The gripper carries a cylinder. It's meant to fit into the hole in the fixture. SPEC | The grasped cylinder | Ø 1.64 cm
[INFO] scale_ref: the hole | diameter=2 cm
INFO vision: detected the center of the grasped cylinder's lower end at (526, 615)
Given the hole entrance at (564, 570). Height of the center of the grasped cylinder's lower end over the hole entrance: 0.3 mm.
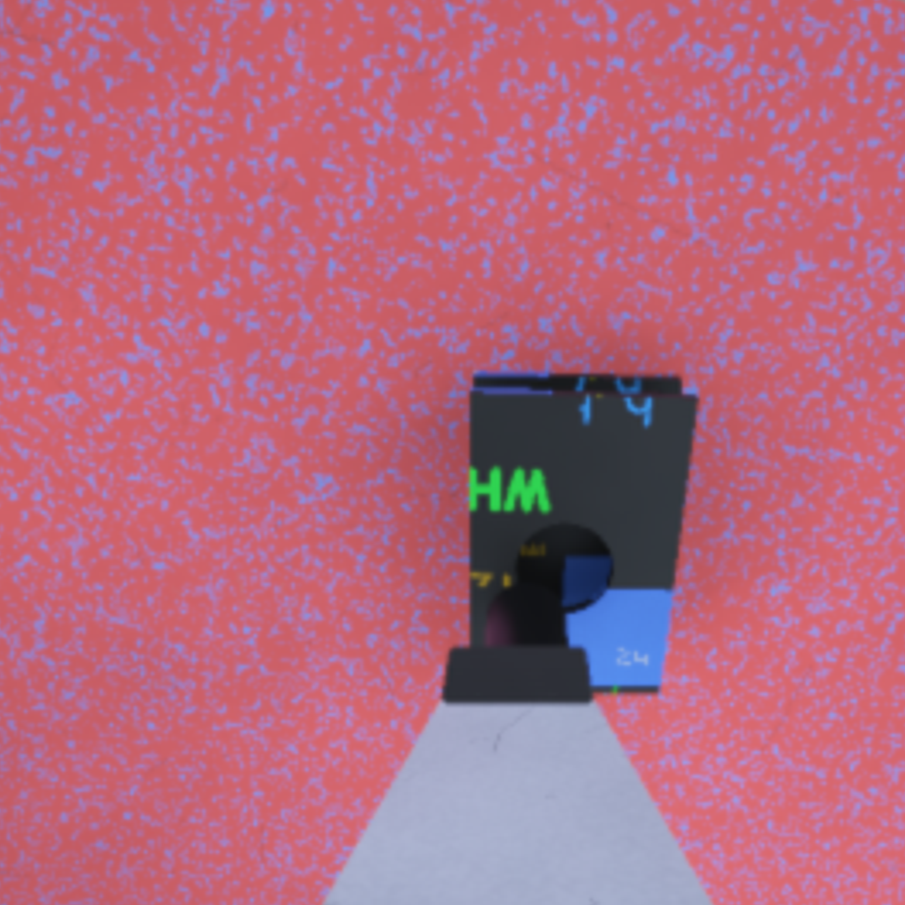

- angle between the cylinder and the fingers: 0 degrees
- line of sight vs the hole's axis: 24 degrees
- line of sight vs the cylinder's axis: 25 degrees
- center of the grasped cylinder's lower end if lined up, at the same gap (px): (564, 570)
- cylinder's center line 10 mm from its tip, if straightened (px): (526, 638)
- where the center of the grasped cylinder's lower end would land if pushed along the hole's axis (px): (526, 615)
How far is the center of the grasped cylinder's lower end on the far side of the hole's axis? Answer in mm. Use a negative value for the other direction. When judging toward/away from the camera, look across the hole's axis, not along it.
9.5
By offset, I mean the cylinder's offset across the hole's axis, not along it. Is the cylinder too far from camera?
Yes
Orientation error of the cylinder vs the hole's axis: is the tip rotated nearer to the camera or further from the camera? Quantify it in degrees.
further, 2 degrees
